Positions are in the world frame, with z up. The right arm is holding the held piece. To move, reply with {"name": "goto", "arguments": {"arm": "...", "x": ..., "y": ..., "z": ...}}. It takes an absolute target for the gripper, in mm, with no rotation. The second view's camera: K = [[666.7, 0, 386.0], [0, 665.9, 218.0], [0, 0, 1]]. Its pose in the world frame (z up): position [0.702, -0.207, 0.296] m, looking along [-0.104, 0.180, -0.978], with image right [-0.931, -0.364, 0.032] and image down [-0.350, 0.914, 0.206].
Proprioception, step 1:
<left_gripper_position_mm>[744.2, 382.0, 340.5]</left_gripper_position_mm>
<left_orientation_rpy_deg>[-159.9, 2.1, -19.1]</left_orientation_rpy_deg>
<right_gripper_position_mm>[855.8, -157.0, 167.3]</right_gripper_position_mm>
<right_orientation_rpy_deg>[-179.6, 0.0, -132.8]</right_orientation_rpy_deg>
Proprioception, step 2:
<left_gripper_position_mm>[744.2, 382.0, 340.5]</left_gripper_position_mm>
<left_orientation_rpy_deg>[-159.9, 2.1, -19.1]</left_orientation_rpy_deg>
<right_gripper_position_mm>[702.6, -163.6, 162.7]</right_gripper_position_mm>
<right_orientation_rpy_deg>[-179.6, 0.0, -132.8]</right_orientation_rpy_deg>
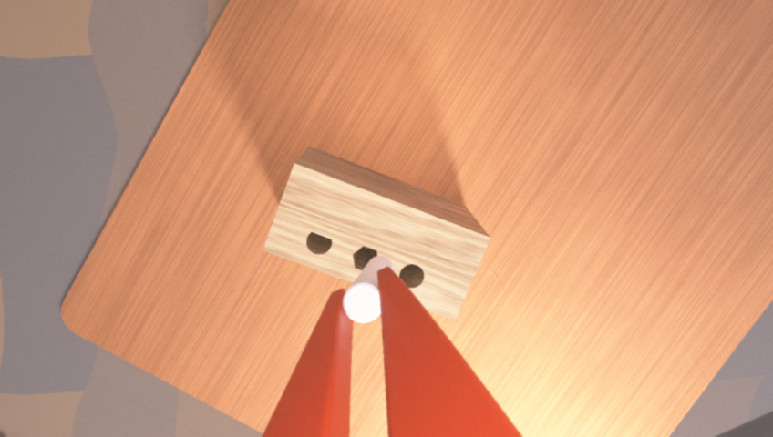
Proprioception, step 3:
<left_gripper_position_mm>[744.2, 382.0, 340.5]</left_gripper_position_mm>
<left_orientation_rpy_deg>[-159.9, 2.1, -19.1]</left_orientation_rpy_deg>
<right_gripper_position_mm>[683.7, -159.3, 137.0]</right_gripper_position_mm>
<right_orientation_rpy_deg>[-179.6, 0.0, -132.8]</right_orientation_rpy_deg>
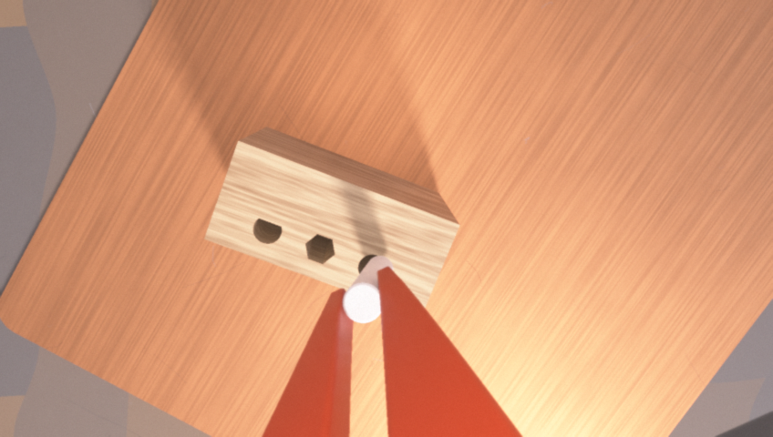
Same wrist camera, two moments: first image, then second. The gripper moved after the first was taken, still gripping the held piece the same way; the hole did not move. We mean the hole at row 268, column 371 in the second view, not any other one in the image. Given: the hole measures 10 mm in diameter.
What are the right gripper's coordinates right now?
[683.7, -159.3, 137.0]

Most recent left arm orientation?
[-159.9, 2.1, -19.1]
